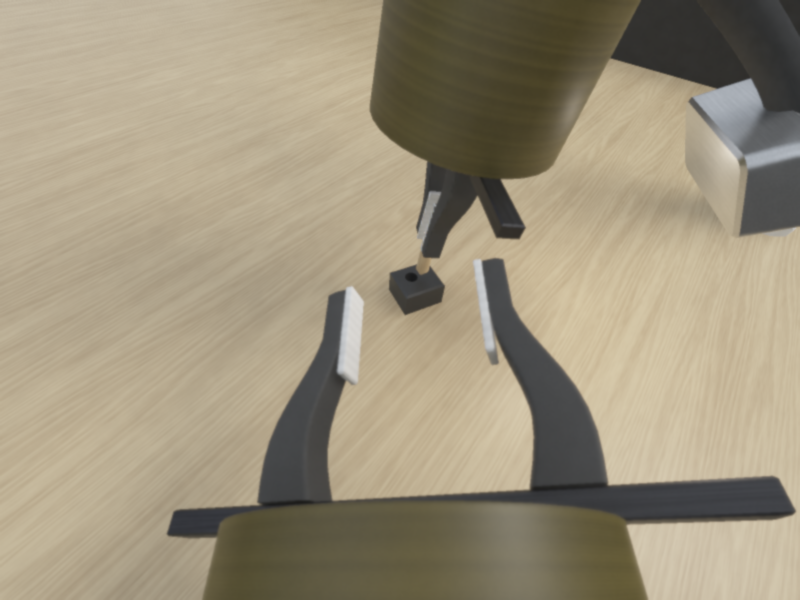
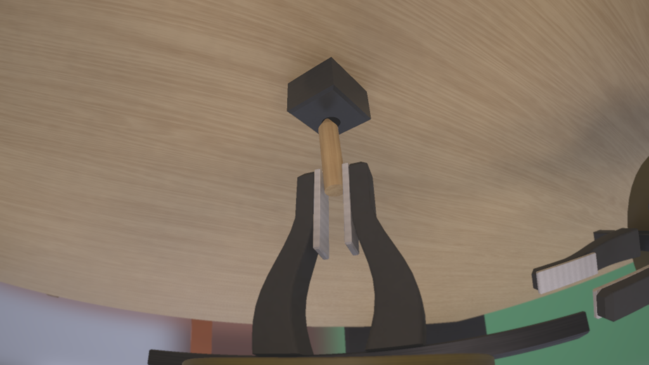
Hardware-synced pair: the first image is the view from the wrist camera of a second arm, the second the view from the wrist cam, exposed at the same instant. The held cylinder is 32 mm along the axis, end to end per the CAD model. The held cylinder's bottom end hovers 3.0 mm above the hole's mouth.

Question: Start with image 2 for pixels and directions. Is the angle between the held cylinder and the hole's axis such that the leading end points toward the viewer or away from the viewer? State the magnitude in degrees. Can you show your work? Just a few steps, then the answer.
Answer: If it were straight, the held cylinder would be seen about 51° from end-on
It's seen about 46° from end-on
Its rear end leans 51 - 46 = 5° toward the viewer, so its leading end points away from the viewer
Final answer: Away, 5°
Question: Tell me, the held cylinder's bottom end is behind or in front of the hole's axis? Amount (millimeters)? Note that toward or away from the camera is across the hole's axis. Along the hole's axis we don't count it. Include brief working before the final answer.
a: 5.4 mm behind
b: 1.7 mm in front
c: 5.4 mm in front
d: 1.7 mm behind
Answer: Image 2: leading end at [327, 120], hole at [331, 122]
Image 1: leading end at [421, 273], hole at [411, 277]
Let g be the gap along the axis, d the offset away from image 2's camera, and s the offset to the right in image 2
s ≈ -1.5 mm
In image 2 it looks -1.0 mm out along the axis: 0.78 g + 0.63 d = -1.0
In image 1 it looks 5.5 mm across the axis (right is positive): -1.0 d - 0.04 s = 5.5
Solving: g = 3.1 mm, d = -5.4 mm
Final answer: c
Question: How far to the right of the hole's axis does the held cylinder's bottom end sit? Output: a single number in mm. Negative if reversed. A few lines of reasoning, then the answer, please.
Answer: Leading end at [327, 120], hole at [331, 122]
Gap along the axis ≈ 3.0 mm
Pushed straight in, it lands at [326, 114]
Its miss has a component of 3.7 px to the left
Scale that way ≈ 2.5 px/mm
Offset = 3.7 / 2.5 = 1.5 mm
Final answer: -1.5
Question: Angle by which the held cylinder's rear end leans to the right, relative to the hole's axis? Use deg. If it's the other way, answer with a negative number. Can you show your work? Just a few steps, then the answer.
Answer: Leading end at [327, 120]
30 mm back along its center line: [334, 184]
If it were straight, that would be at [331, 188]
The difference has a component of 4.1 px to the right
At about 2.93 px/mm, that's 4.1 / 2.93 = 1.4 mm
Its rear end leans asin(1.4 / 30) = 3° that way, so its leading end points to the left
Final answer: 3
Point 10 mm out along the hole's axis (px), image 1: [412, 265]
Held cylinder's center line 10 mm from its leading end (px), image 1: [424, 262]
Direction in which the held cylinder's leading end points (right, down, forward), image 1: [-0.14, 0.61, 0.78]
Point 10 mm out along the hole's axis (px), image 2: [332, 142]
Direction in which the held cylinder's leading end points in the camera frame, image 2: [-0.08, -0.83, 0.55]
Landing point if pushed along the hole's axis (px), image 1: [420, 276]
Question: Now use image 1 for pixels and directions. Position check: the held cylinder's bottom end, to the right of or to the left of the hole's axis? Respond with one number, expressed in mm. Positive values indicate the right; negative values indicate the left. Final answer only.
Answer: 5.4
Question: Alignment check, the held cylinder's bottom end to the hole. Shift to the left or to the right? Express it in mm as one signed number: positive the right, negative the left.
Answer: -5.4
